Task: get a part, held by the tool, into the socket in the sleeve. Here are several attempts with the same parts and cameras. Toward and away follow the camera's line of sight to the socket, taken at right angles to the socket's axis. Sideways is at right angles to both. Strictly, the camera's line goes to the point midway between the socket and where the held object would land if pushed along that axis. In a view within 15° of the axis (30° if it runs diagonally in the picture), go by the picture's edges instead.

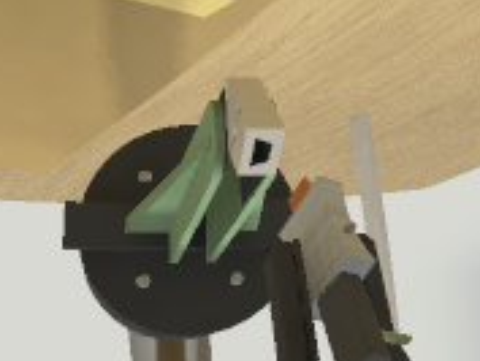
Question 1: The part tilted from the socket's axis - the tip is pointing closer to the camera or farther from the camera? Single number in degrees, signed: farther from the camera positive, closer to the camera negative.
2

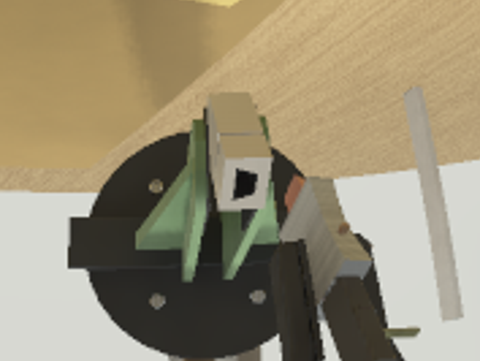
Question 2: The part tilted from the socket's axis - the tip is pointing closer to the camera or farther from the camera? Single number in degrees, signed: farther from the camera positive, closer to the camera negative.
-2

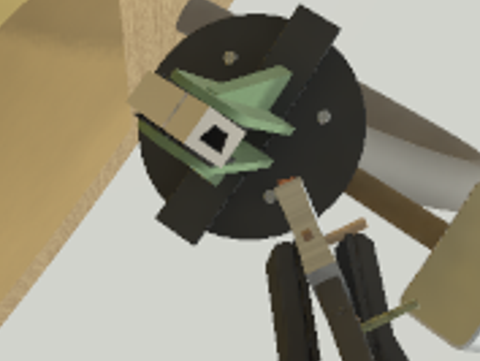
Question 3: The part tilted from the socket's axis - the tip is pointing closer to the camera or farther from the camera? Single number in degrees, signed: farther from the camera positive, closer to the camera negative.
12

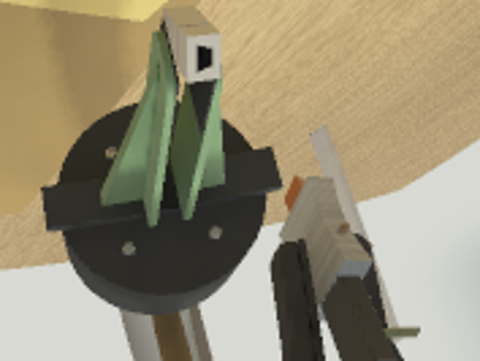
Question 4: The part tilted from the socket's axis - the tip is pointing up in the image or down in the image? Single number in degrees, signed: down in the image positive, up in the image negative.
-8

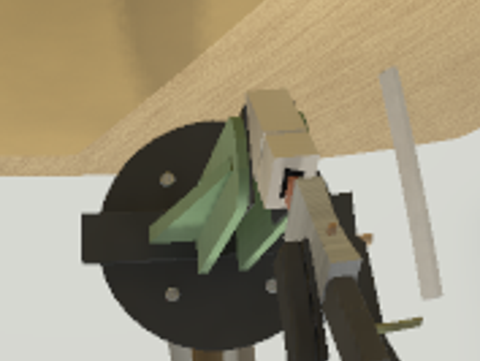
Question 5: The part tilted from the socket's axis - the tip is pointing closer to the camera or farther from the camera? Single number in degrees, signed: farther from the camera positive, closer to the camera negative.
0

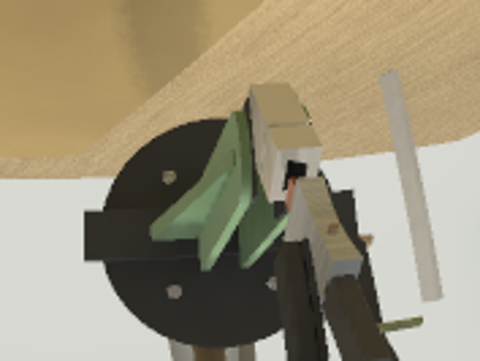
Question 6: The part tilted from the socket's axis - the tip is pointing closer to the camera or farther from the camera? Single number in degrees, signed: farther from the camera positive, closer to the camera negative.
1

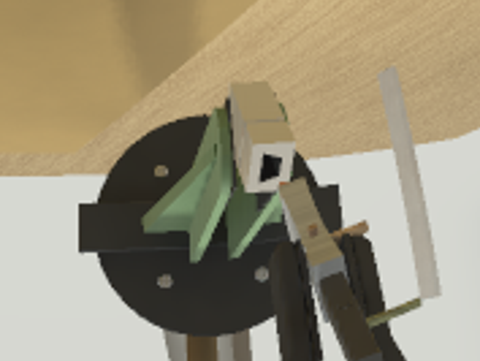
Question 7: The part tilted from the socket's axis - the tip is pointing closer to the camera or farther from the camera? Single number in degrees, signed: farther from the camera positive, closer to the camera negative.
2

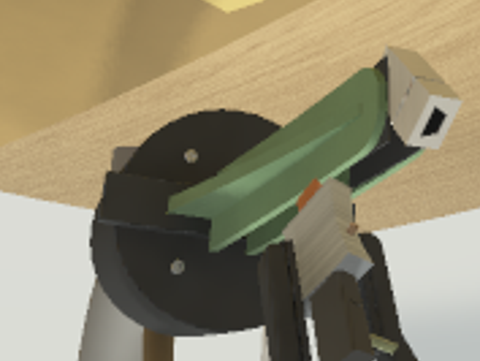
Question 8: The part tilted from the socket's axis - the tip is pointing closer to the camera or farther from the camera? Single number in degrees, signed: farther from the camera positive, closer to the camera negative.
8
